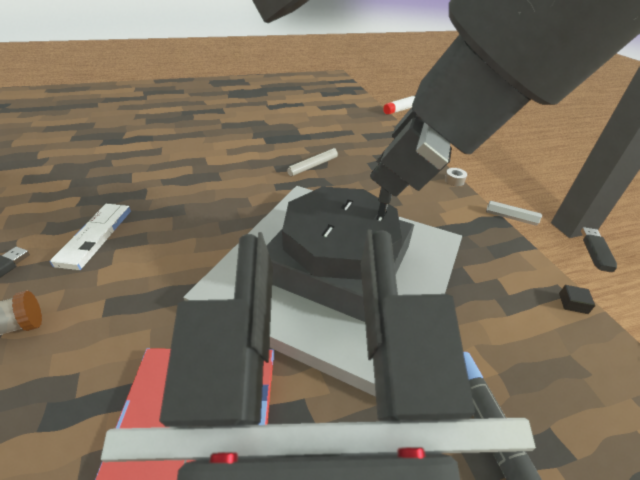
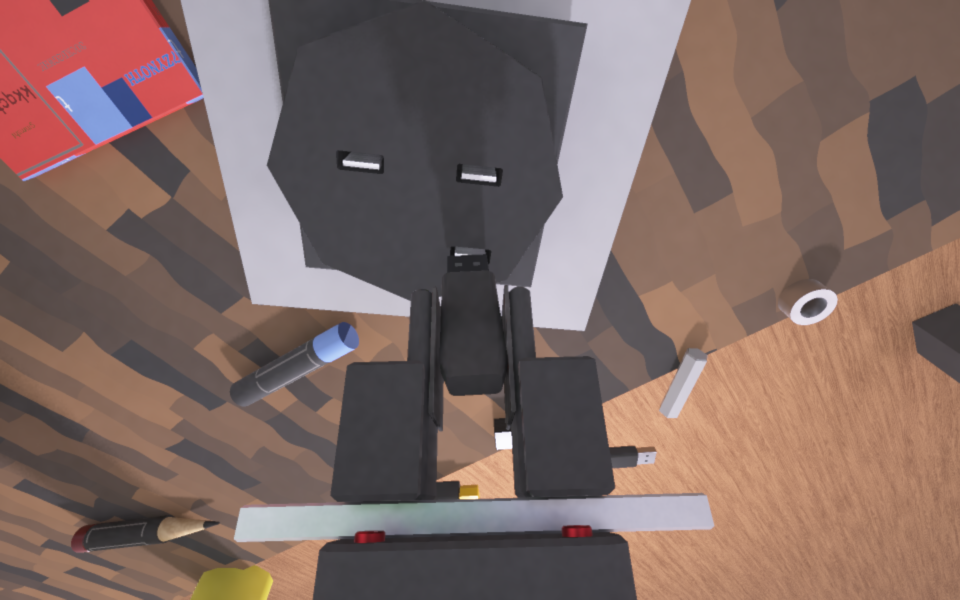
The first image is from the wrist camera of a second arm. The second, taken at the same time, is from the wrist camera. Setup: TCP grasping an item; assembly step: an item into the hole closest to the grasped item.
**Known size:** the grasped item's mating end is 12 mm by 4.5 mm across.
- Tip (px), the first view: [381, 212]
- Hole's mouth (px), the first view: [380, 214]
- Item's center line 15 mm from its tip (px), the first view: [386, 193]
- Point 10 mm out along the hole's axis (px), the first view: [383, 202]
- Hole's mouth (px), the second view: [470, 255]
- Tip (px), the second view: [467, 260]
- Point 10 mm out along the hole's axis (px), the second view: [470, 271]
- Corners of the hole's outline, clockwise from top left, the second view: [450, 246], [491, 250], [489, 264], [449, 261]
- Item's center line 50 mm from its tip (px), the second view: [475, 383]
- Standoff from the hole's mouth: 3 mm
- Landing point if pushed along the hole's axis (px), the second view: [467, 257]
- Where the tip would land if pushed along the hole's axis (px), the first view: [381, 215]
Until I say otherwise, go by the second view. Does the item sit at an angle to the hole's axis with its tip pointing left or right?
Left
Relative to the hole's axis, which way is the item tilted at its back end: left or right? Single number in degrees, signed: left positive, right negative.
-3
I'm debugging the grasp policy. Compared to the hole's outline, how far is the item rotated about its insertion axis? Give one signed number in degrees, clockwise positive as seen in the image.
-8°
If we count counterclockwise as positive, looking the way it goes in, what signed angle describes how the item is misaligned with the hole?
8°
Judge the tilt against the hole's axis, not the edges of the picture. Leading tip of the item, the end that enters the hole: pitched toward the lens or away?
Toward the lens
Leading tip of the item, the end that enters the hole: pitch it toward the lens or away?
Away
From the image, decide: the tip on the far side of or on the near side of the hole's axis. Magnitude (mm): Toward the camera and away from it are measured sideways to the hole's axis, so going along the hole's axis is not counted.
Far side, 1 mm
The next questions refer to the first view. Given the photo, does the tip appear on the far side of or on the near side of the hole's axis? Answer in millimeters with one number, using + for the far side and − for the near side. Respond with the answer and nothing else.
-1
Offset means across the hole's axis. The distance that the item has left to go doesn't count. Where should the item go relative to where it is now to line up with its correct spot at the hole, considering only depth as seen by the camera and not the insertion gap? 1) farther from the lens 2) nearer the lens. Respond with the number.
1
